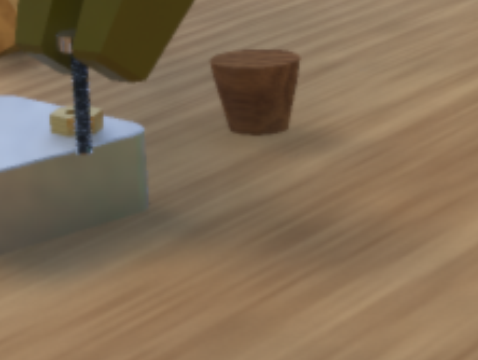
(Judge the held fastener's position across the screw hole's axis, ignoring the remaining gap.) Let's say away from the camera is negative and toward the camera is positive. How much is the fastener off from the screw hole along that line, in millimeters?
+41 mm
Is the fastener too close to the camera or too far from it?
Too close
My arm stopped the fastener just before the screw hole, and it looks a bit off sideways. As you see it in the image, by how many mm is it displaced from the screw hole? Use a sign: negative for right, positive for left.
-1 mm
